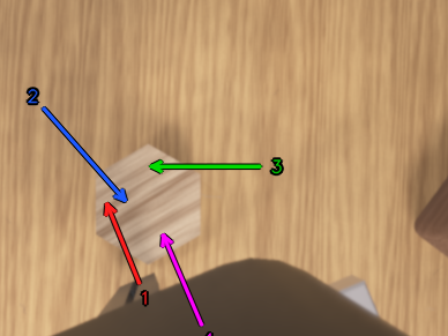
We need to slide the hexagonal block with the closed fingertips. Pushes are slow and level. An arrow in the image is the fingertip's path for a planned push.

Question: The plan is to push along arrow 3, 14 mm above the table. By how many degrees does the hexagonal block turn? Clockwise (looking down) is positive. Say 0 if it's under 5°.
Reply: -37
